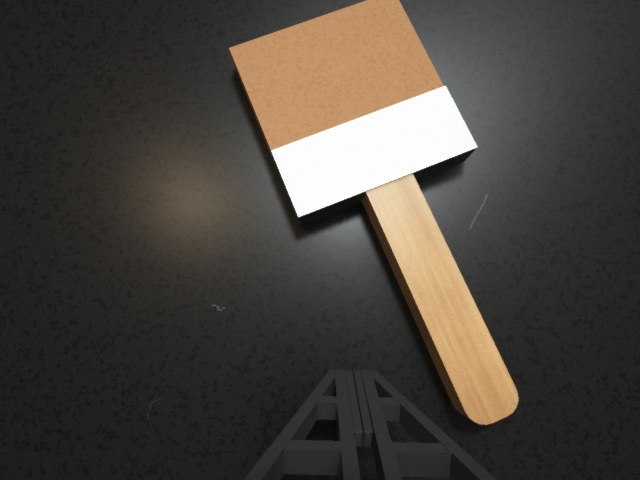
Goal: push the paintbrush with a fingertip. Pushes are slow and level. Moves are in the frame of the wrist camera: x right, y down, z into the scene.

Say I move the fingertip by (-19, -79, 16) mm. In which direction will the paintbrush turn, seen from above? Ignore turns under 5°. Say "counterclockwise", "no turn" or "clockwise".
clockwise

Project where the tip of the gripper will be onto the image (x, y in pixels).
(297, 148)
